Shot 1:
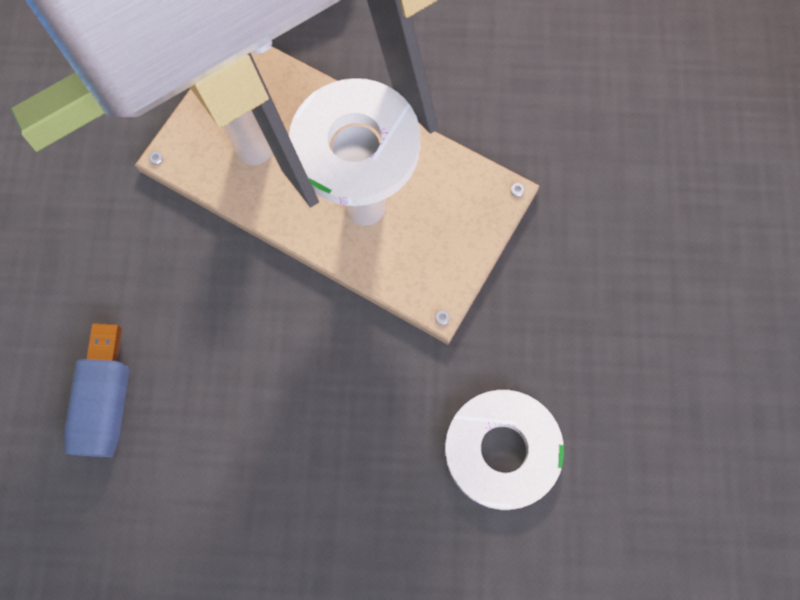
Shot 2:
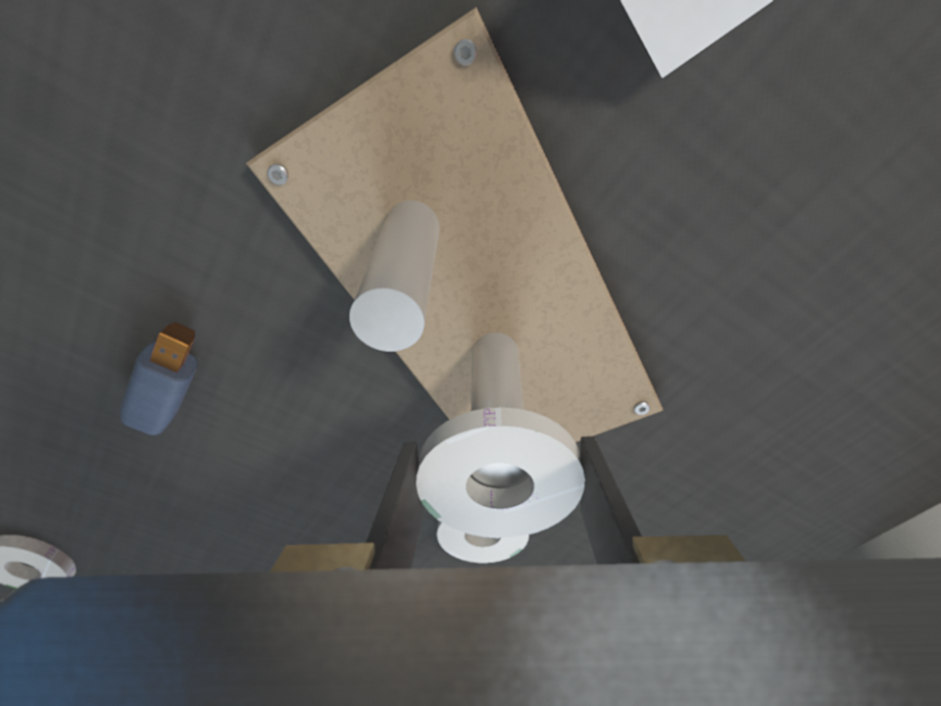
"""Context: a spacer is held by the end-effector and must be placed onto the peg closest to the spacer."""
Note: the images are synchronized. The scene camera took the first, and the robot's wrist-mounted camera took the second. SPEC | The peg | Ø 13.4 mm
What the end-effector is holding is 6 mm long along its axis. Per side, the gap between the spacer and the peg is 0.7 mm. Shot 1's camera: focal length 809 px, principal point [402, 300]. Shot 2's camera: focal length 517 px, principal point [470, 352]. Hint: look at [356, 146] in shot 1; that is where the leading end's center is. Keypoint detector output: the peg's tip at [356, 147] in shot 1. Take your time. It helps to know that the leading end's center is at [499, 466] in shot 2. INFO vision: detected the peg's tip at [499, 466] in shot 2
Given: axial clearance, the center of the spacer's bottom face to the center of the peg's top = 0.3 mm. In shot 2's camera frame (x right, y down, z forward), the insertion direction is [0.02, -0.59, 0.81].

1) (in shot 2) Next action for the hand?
It's lined up and straight, so slide it straight on.
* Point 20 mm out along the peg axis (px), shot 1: [350, 112]
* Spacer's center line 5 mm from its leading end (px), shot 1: [354, 138]
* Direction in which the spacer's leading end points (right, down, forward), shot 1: [0.02, 0.27, 0.96]
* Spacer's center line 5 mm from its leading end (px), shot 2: [499, 484]
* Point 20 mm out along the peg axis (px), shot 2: [502, 545]
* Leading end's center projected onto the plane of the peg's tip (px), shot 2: [499, 465]
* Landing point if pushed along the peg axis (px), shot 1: [356, 147]
